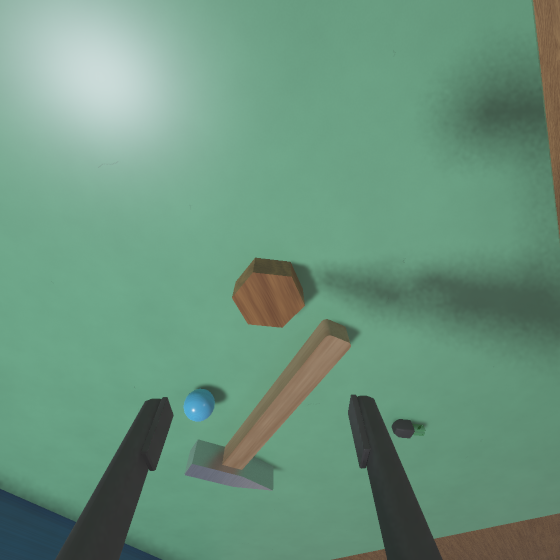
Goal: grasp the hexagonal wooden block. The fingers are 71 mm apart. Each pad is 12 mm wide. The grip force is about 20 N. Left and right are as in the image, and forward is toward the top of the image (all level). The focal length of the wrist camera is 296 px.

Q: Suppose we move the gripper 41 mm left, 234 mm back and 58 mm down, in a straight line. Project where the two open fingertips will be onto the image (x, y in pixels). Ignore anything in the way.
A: (193, 502) and (265, 501)

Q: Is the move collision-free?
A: Yes.

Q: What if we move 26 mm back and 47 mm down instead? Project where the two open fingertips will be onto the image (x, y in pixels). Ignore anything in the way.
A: (204, 362) and (327, 360)

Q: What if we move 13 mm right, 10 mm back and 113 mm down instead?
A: (238, 279) and (334, 278)

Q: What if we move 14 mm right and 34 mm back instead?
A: (215, 451) and (370, 449)

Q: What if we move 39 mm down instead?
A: (195, 338) and (333, 336)

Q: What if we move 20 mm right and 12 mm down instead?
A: (225, 380) and (388, 378)

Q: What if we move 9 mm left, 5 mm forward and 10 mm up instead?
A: (134, 422) and (330, 419)
